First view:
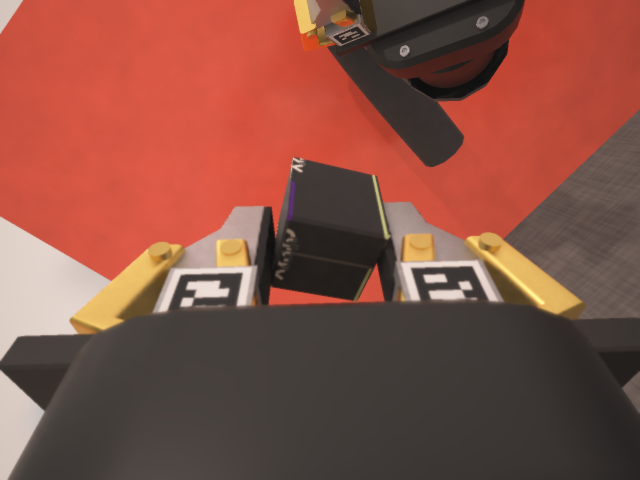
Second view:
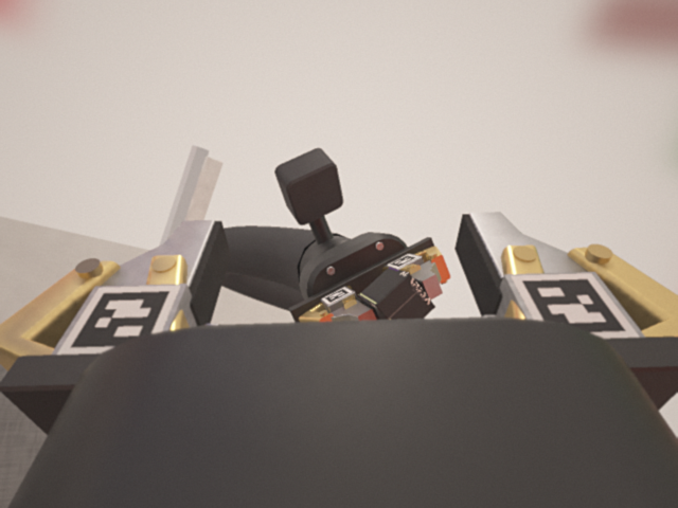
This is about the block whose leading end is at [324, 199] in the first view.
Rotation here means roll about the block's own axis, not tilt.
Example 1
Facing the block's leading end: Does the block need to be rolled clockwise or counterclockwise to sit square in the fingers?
Clockwise

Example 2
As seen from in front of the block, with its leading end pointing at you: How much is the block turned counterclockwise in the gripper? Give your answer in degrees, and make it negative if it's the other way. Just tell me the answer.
15.6

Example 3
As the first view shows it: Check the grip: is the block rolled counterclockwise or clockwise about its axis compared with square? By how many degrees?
Clockwise, 15.6 degrees

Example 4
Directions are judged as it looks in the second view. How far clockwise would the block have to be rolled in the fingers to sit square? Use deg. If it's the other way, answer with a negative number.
15.6
